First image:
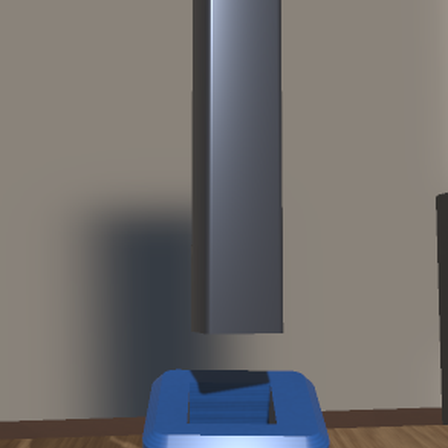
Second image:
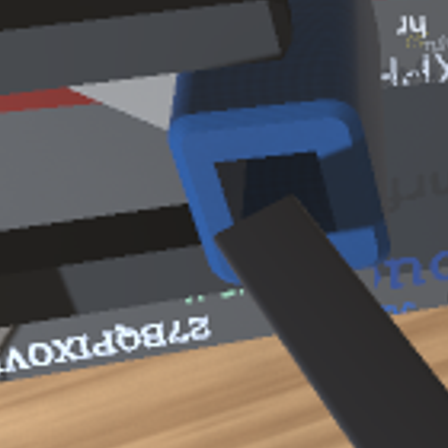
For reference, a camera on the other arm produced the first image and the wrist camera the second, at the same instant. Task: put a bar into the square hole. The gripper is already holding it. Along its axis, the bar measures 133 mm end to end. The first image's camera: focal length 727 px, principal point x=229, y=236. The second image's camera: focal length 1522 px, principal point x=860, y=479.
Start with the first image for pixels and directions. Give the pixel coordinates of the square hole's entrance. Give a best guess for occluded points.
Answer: x=231, y=402
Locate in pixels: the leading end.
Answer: x=235, y=332
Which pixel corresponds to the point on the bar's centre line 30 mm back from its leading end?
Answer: x=235, y=104
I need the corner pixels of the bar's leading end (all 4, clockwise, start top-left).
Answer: x=190, y=331, x=261, y=330, x=284, y=333, x=205, y=334
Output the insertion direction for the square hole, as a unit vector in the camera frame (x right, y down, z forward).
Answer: [-0.02, 0.97, 0.26]
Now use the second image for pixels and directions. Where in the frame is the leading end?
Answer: x=273, y=248
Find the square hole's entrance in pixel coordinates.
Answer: x=277, y=198
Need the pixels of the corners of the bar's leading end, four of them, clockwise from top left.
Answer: x=210, y=236, x=293, y=192, x=332, y=259, x=254, y=302
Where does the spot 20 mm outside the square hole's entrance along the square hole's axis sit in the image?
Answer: x=272, y=295
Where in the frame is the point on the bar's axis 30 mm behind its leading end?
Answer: x=373, y=384
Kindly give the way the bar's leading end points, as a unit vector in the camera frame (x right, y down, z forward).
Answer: [-0.57, -0.55, 0.61]
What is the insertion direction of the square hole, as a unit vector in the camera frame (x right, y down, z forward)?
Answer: [-0.25, -0.66, 0.71]
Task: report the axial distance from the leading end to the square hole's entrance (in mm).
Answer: 10.1 mm
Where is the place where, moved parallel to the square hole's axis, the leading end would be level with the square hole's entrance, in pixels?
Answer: x=275, y=201
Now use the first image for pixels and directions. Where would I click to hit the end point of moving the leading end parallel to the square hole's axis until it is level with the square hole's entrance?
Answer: x=233, y=403
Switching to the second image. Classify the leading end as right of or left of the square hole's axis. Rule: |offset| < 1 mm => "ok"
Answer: ok
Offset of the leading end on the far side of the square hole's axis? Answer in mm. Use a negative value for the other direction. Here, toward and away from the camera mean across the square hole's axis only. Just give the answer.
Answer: 0.4
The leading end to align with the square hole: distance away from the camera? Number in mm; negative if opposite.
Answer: -0.4
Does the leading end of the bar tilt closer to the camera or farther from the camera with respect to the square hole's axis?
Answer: Farther
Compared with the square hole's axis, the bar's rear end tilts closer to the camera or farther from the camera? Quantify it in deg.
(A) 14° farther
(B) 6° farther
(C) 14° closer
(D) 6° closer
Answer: D
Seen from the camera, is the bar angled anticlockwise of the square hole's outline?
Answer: Yes
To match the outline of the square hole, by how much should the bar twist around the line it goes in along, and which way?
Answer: Clockwise, 13°.
